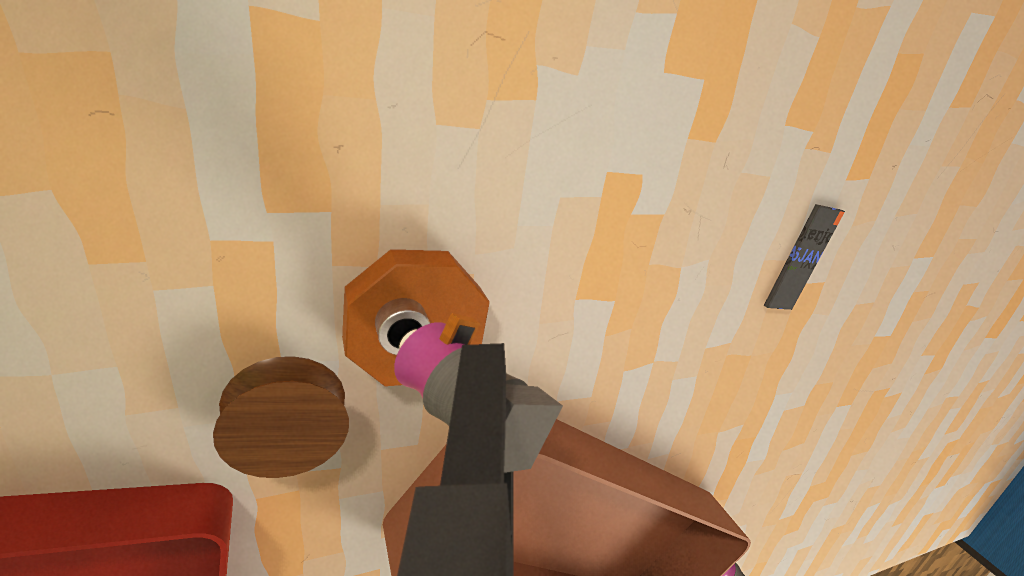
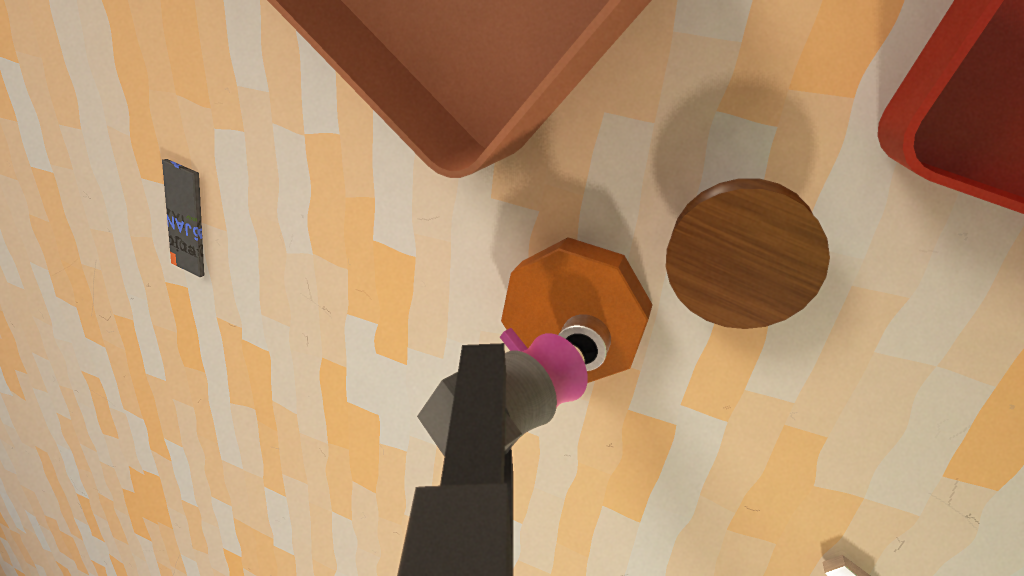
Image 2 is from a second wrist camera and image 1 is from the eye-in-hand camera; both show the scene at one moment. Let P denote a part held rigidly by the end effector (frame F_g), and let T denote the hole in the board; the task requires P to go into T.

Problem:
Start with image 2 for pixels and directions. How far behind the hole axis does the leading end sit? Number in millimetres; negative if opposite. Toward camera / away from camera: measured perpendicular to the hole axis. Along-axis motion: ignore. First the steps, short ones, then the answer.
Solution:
Image 2: leading end at (571, 358), hole at (580, 349)
Image 1: leading end at (412, 343), hole at (405, 333)
Let g be the gap along the axis, d the offset away from image 2's camera, and s the offset to the right in image 2
s ≈ -1.4 mm
In image 2 it looks 4.9 mm out along the axis: 0.55 g + 0.84 d + 0.01 s = 4.9
In image 1 it looks 4.5 mm out along the axis: 0.57 g - 0.73 d - 0.39 s = 4.5
Solving: g = 7.8 mm, d = 0.7 mm
So: 0.7
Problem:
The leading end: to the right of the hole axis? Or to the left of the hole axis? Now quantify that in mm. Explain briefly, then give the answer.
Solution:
Leading end at (571, 358), hole at (580, 349)
Gap along the axis ≈ 7.8 mm
Pushed straight in, it lands at (576, 348)
Its miss has a component of 3.4 px to the left
Scale that way ≈ 2.44 px/mm
Offset = 3.4 / 2.44 = 1.4 mm
So: 1.4 mm left
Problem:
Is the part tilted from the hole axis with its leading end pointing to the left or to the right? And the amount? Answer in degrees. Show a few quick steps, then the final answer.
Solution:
Leading end at (571, 358)
30 mm back along its center line: (523, 389)
If it were straight, that would be at (550, 401)
The difference has a component of 30.1 px to the left
At about 2.82 px/mm, that's 30.1 / 2.82 = 10.7 mm
Its back end leans asin(10.7 / 30) = 21° that way, so its leading end points to the right
So: 21° right
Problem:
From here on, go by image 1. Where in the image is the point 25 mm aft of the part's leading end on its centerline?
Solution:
(450, 375)
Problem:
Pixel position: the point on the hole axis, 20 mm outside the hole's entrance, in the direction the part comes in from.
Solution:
(415, 362)
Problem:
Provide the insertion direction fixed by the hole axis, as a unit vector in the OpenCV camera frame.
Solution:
[-0.35, -0.46, 0.81]
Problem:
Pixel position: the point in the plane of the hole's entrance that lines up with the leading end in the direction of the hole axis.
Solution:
(409, 332)
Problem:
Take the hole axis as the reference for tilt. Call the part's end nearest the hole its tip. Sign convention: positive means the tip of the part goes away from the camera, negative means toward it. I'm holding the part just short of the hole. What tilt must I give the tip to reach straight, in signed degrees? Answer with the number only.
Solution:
6
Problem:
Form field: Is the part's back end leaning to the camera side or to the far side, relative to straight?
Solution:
The back end leans 6° to the far side.
